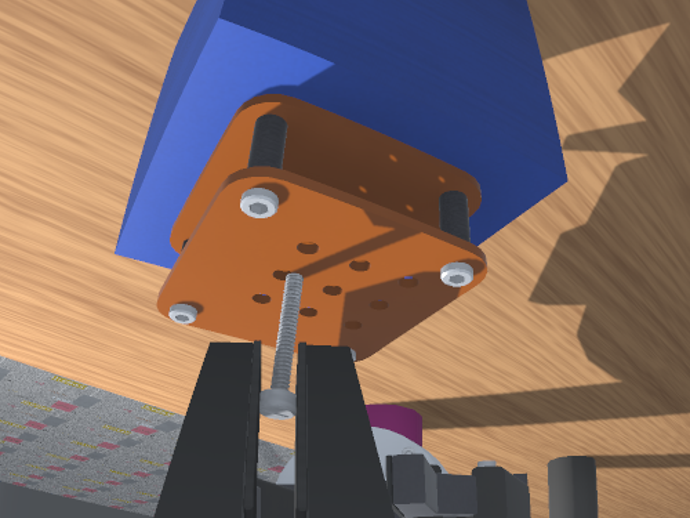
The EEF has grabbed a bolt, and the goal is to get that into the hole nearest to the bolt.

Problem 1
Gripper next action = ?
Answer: Swing the bolt's rear end 2° right, pivoting on its tip. Move the bolt 2.0 mm left. Then guide it straight in.
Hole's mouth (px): [283, 275]
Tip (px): [294, 277]
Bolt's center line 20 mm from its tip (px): [279, 388]
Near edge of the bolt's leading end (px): [295, 272]
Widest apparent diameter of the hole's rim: 21 px
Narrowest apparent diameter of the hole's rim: 11 px
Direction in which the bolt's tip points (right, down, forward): [0.08, -0.94, 0.34]
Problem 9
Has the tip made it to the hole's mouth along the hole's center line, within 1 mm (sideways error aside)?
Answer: Yes
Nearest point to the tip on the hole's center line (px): [283, 276]
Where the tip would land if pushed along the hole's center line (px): [294, 276]
